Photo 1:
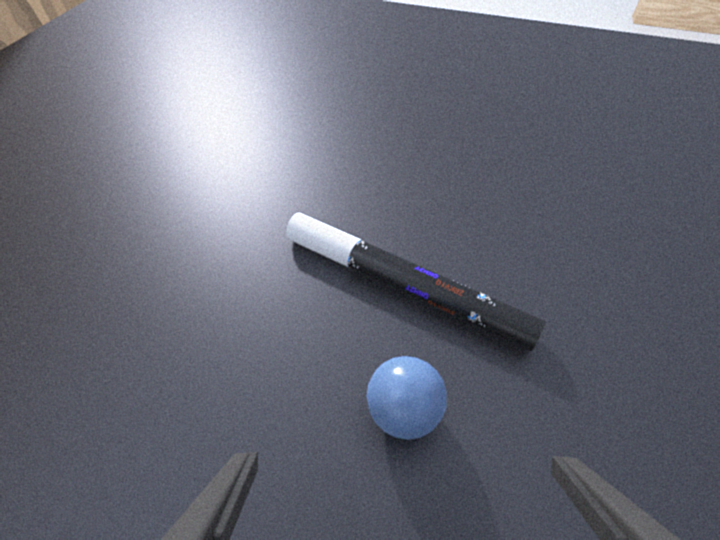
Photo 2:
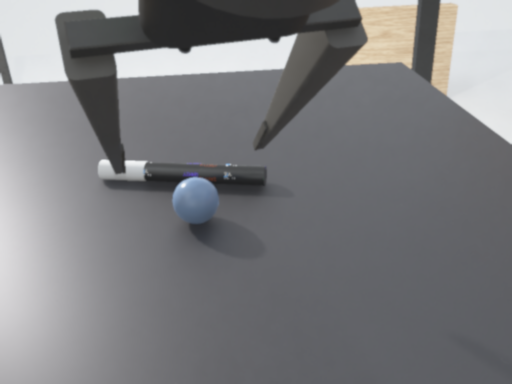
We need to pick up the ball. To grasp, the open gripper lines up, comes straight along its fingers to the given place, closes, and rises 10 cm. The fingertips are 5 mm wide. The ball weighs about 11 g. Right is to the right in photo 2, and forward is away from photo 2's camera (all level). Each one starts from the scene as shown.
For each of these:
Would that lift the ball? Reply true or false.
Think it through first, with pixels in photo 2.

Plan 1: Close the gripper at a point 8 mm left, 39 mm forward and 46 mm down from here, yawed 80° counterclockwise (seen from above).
Open fingertips: (189, 173) and (196, 223)
Their height above the table: 19 mm
Way in: clear.
The fingers overlap it by 15 mm from their tips.
Width at the pads: 31 mm
Once gripped, the pads press on it about 10° from head-on.
Weight: about 11 g
Center of mass: (195, 200)
The pads can hold that.
Answer: true

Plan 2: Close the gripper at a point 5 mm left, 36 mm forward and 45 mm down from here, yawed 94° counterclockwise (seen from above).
Open fingertips: (180, 176) and (214, 222)
Their height above the table: 20 mm
Way in: clear.
The fingers overlap it by 14 mm from their tips.
Width at the pads: 30 mm
Once gripped, the pads press on it about 15° from head-on.
Weight: about 11 g
Center of mass: (195, 200)
The pads can hold that.
Answer: true

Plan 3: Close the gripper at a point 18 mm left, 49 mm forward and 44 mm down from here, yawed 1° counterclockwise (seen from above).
Open fingertips: (125, 198) and (231, 177)
Their height above the table: 22 mm
Way in: clear.
The fingers overlap it by 18 mm from their tips.
They meet a corner or a slope.
That's too steep for friction to hold.
Answer: false

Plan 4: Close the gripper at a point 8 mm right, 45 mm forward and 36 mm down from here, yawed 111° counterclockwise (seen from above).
Open fingertips: (183, 162) and (249, 197)
Their height above the table: 29 mm
Way in: clear.
Between the pads: nothing. They close 4 mm short of it.
Answer: false

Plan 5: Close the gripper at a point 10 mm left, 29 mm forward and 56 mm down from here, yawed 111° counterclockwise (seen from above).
Open fingertips: (161, 197) and (224, 237)
Their height above the table: 9 mm
Way in: clear.
The fingers overlap it by 27 mm from their tips.
Width at the pads: 32 mm
Once gripped, the pads press on it head-on.
Weight: about 11 g
Center of mass: (195, 200)
The pads can hold that.
Answer: true
